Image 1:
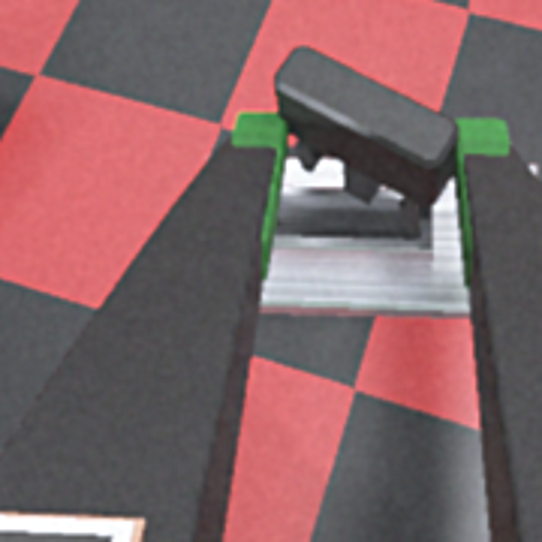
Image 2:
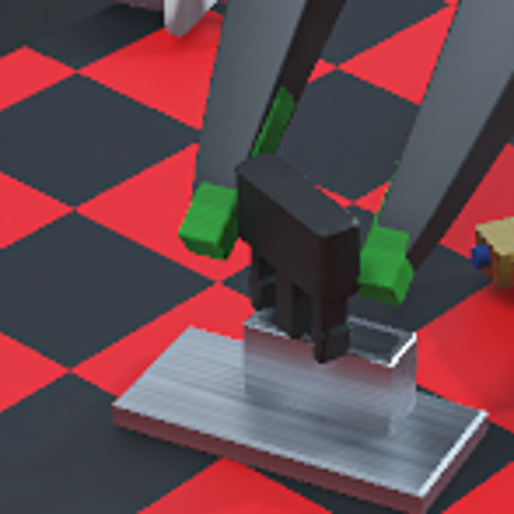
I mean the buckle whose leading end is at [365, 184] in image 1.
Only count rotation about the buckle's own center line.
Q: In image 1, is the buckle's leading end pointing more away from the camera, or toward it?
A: Away

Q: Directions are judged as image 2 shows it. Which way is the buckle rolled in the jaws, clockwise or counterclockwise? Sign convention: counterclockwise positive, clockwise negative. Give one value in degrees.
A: -29

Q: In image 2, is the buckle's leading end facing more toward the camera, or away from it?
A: Away
